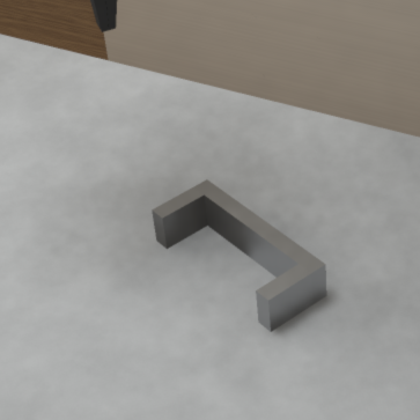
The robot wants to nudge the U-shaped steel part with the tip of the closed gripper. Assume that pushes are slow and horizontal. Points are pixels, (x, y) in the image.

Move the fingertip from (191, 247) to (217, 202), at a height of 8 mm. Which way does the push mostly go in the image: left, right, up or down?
up

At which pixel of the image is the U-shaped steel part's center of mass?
(247, 245)

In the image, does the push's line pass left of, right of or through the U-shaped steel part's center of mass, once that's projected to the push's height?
Left of it

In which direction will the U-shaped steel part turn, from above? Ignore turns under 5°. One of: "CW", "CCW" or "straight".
CW
